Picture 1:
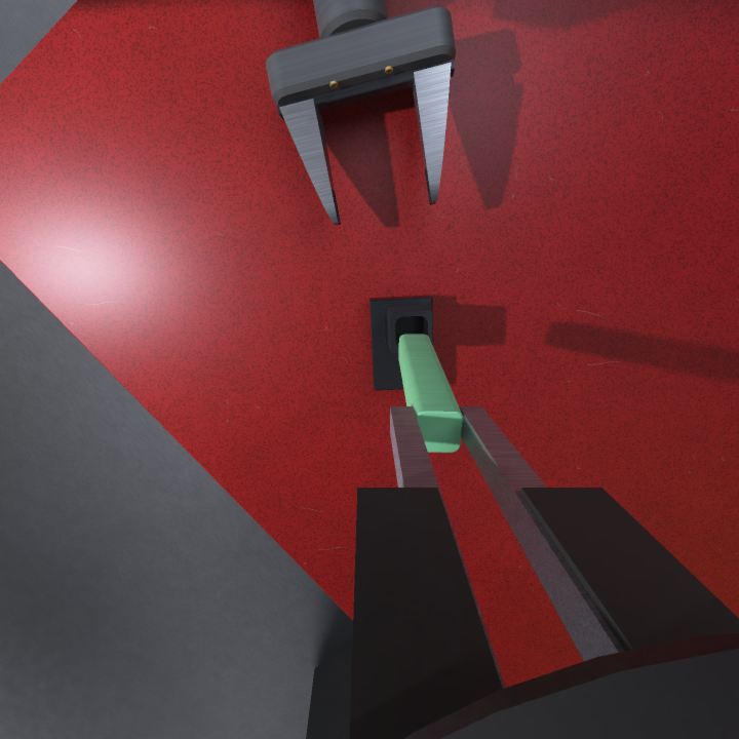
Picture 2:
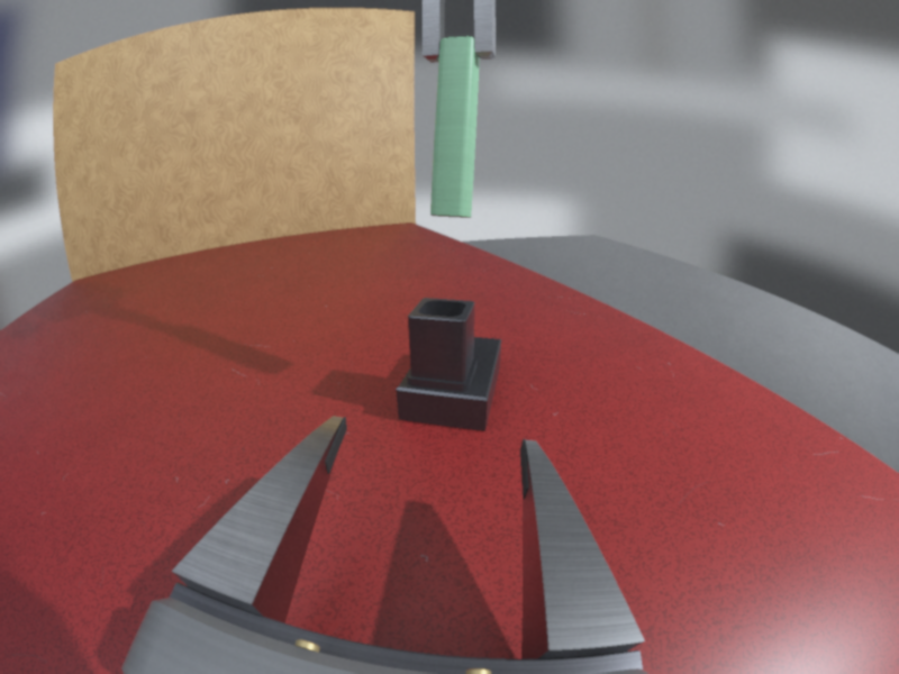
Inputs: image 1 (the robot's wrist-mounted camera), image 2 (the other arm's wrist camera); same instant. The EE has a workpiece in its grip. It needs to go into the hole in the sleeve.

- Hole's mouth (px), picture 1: (411, 332)
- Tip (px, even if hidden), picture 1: (413, 348)
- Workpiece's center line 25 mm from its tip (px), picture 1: (418, 365)
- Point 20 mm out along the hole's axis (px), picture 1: (415, 337)
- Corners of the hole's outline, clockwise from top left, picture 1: (395, 317), (427, 315), (428, 347), (395, 349)
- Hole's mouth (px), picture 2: (442, 308)
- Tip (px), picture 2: (451, 216)
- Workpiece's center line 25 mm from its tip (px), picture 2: (453, 164)
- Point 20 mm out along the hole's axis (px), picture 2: (442, 269)
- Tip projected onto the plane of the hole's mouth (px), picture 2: (451, 307)
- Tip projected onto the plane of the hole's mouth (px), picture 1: (405, 334)

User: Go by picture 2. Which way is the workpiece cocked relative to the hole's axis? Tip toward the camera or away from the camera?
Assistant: Toward

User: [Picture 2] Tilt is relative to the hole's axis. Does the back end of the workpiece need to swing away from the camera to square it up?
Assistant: No

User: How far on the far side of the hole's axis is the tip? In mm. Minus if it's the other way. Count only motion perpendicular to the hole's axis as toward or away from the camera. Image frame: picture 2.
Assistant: 0.5

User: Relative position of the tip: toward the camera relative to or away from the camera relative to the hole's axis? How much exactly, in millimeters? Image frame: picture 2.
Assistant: 0.5 mm away

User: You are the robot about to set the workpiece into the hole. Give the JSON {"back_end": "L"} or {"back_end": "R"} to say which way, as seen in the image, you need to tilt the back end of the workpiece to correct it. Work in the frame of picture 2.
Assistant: {"back_end": "L"}

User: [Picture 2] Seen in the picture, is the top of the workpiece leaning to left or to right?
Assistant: right

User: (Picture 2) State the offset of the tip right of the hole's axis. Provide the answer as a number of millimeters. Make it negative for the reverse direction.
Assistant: 4.4

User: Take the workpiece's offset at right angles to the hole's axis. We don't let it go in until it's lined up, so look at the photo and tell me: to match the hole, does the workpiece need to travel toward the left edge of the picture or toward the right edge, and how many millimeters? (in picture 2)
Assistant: Toward the left edge, 4.4 mm

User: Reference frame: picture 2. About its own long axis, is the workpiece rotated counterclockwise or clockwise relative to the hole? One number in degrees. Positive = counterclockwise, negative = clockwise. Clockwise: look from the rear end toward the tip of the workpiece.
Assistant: -2.8
